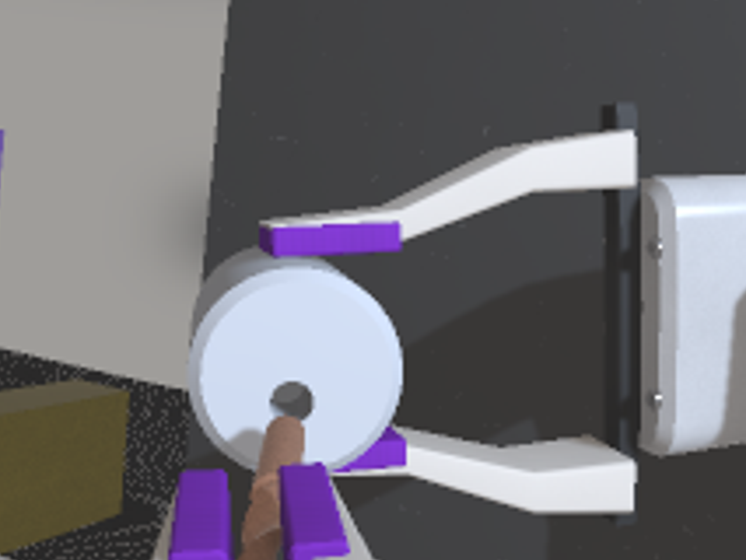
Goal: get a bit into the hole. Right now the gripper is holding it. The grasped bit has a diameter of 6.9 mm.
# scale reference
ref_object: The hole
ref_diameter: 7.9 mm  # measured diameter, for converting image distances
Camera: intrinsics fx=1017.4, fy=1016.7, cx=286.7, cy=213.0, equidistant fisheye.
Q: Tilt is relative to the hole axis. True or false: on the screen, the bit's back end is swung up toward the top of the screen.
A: False
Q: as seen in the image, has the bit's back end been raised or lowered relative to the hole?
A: it's been lowered.
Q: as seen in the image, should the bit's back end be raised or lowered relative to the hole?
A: it should be raised.
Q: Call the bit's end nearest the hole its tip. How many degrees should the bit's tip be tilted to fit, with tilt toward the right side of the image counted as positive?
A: -7°
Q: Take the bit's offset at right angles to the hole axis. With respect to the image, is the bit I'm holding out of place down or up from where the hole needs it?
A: down
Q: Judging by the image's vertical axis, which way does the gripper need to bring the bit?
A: Up
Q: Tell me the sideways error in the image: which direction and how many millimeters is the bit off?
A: Left, 2 mm
